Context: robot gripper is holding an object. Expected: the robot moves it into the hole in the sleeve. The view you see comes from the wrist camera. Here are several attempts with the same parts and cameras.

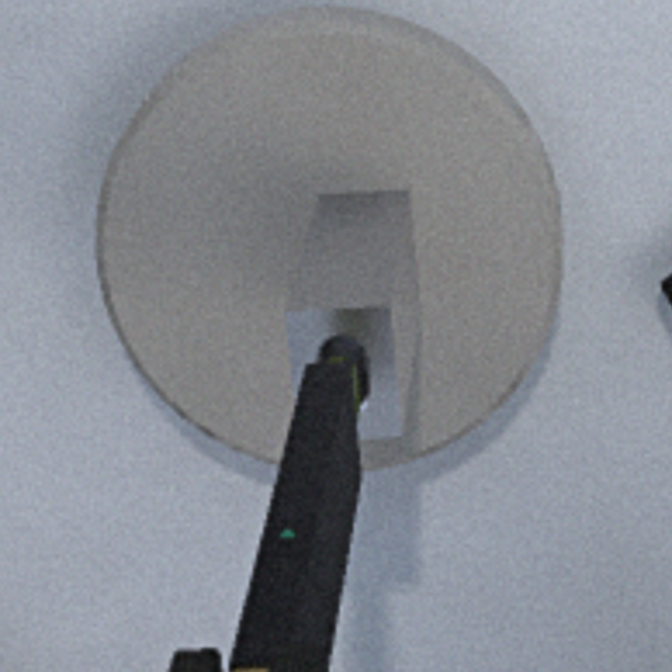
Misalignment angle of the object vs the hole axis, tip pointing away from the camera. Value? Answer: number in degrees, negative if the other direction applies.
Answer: 0
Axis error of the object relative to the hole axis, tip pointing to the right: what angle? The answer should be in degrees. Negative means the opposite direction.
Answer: 0
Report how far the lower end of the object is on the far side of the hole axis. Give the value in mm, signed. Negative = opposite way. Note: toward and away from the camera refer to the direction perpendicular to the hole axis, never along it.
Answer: 0.0
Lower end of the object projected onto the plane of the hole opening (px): [344, 375]

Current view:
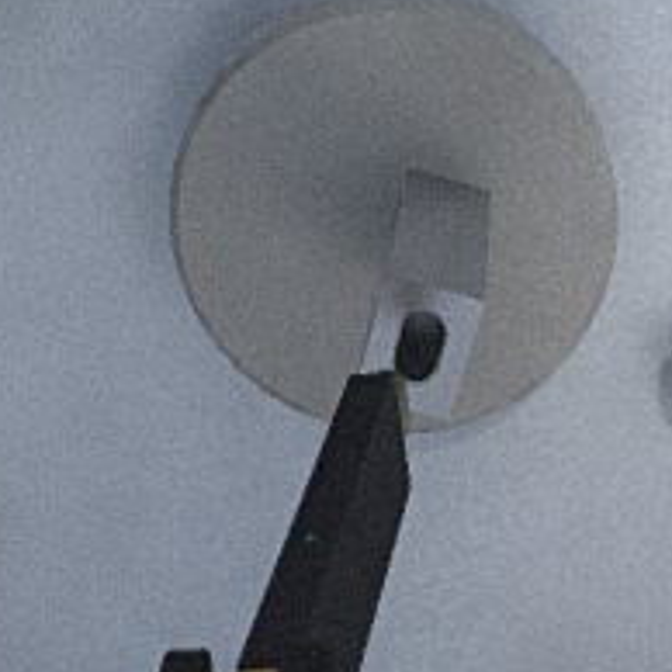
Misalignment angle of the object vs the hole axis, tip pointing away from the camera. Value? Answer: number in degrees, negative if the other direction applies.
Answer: 0
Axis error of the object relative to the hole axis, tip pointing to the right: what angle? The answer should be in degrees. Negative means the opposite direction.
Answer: +3
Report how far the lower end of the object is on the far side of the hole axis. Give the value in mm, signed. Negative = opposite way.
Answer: -0.2
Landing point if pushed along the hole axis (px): [400, 343]

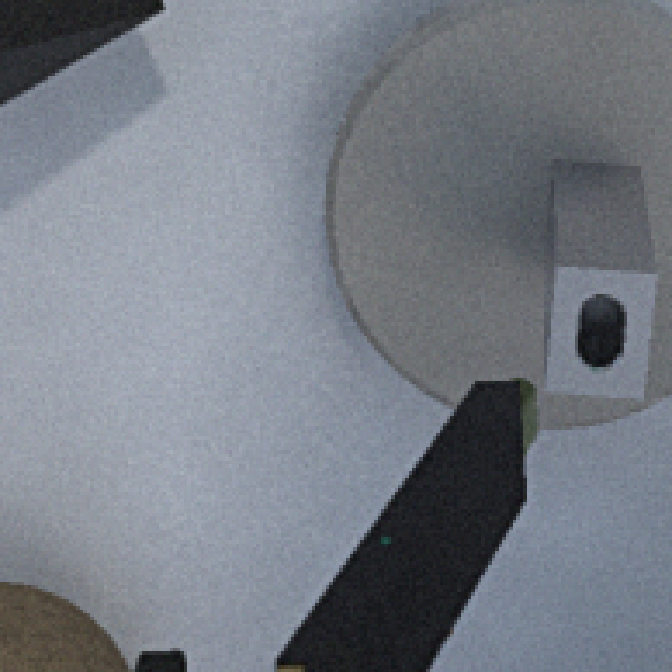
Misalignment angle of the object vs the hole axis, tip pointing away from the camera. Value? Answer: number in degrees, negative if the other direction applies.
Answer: +2
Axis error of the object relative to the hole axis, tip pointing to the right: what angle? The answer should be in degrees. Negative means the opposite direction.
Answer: +12
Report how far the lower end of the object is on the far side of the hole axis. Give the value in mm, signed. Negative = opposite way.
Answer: +1.2
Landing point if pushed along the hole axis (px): [524, 352]

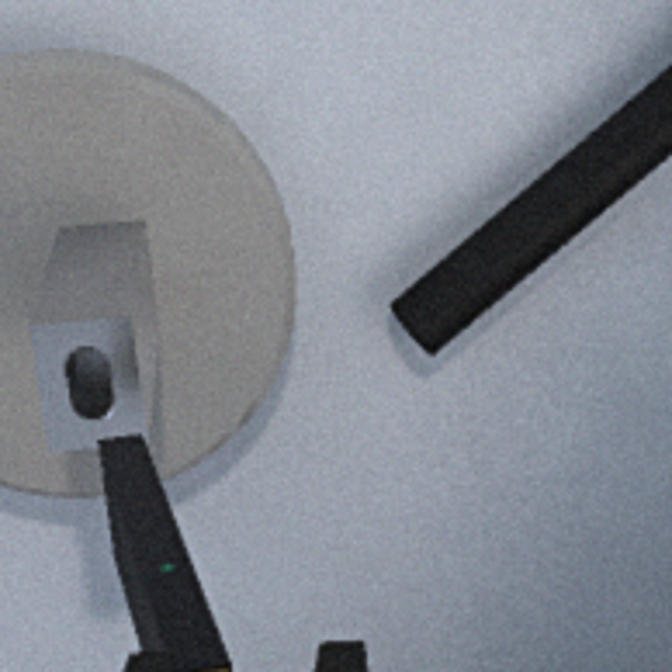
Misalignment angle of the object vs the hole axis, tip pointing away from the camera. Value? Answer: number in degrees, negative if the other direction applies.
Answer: +5
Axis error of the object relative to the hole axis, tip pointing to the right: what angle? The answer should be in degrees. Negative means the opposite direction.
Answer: -7
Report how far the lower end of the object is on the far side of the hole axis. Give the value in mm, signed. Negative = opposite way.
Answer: +1.9
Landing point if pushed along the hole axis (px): [124, 417]

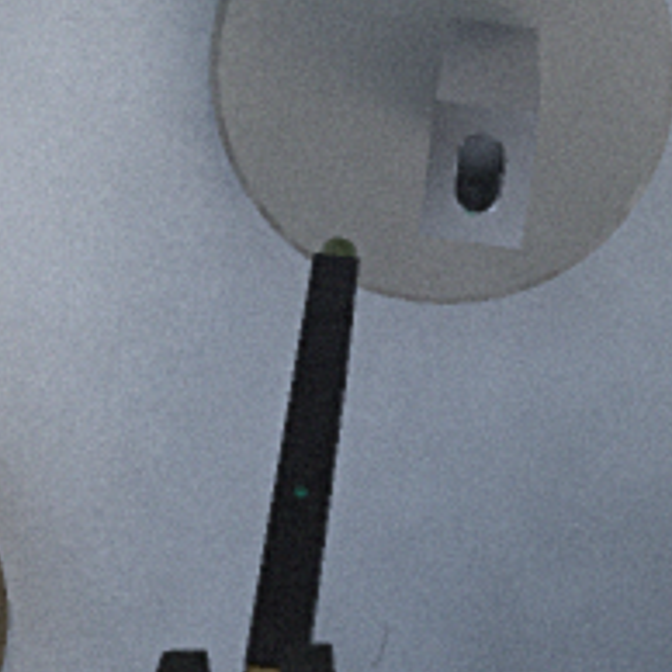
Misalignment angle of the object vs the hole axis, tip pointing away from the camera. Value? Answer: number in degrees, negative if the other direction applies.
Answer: -10
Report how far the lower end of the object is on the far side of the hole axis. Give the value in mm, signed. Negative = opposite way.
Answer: +5.1
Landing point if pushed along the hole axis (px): [347, 225]

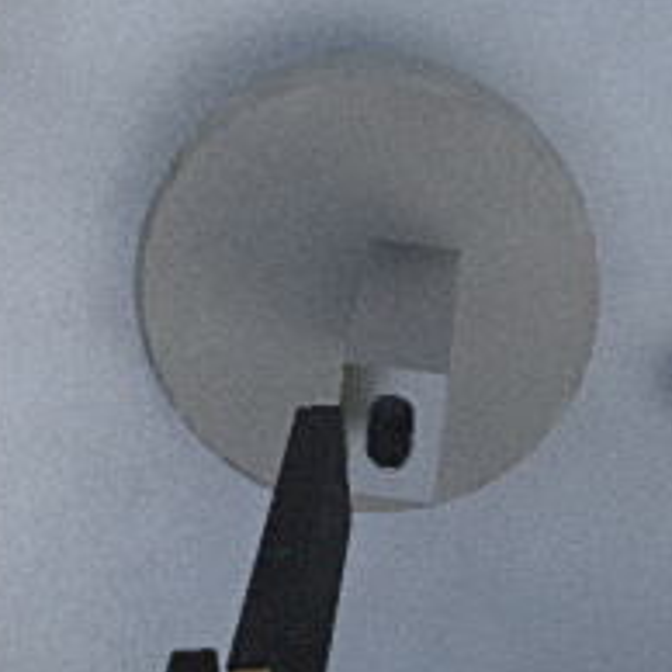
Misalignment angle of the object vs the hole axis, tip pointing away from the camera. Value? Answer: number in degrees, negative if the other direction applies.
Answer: +4
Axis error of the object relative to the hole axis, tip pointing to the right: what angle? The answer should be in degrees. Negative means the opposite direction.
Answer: 0
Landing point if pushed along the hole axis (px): [333, 425]

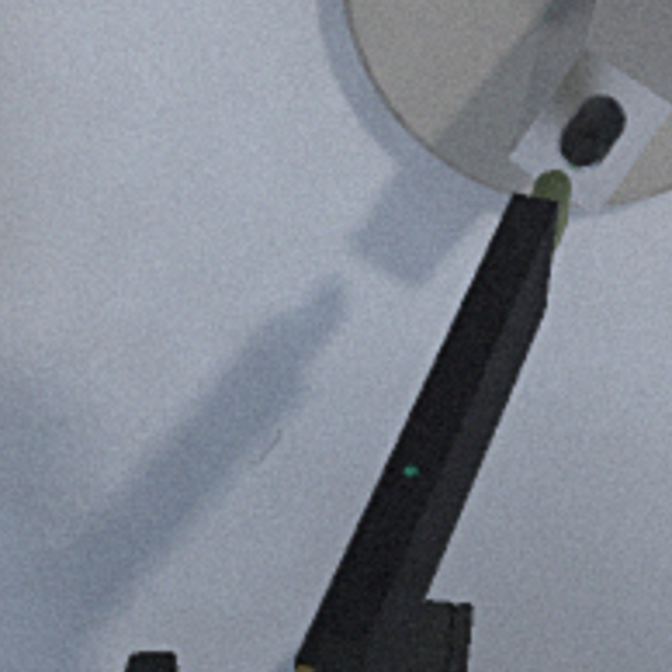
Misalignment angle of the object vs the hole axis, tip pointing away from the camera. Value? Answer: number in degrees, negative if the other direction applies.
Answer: -11
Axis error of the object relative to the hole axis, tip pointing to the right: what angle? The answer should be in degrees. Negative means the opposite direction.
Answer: +7
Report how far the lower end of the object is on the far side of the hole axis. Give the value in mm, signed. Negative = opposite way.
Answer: +0.7
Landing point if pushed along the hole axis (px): [568, 138]

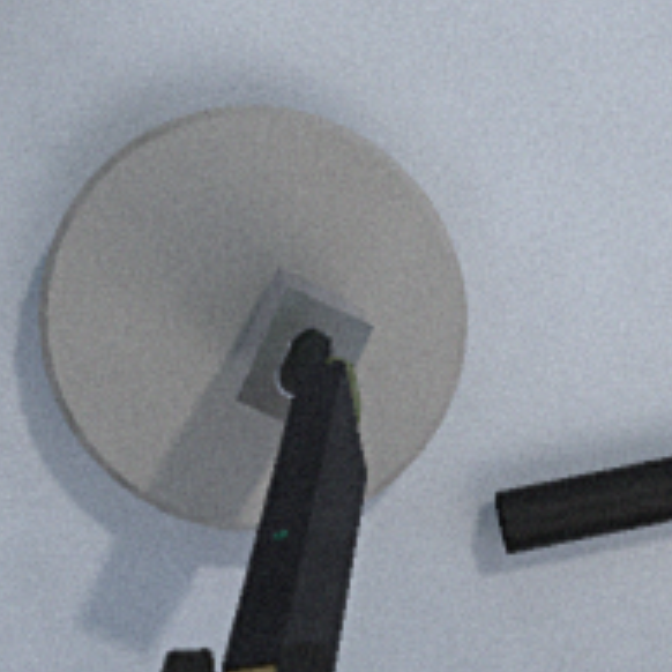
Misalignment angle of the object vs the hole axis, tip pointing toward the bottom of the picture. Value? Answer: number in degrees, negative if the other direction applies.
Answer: -14
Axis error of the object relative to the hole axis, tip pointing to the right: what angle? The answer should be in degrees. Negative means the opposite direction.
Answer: +7
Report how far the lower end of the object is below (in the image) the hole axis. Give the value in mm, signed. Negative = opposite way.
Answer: -0.4
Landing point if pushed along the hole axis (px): [329, 357]
